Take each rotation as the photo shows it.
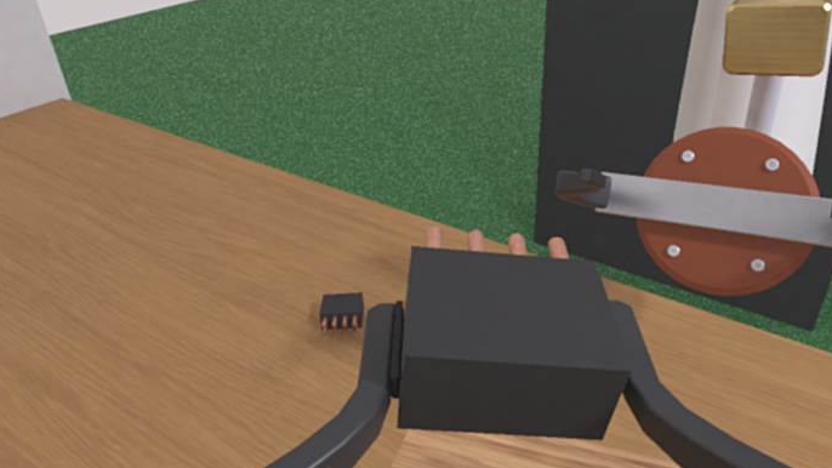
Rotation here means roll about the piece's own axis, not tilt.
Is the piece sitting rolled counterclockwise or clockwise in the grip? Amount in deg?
Clockwise, 7 degrees
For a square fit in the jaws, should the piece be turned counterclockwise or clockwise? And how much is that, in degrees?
Counterclockwise, 7 degrees
